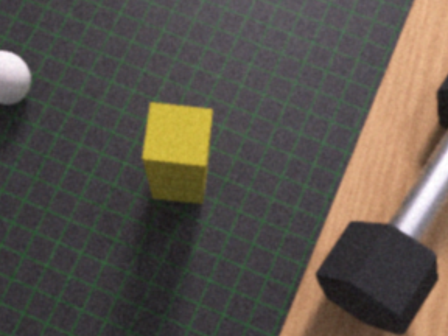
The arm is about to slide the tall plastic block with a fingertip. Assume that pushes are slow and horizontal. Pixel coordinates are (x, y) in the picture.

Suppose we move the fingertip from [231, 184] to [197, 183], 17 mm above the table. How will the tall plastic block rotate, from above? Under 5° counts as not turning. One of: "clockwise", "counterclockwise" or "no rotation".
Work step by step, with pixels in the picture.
In the picture, it goes mostly left.
The center of mass is at [179, 158]. Projected to the push's height, it's at [180, 169].
The push's line passes below the center of mass.
Pushing left, below the center of mass, turns it clockwise.
Answer: clockwise
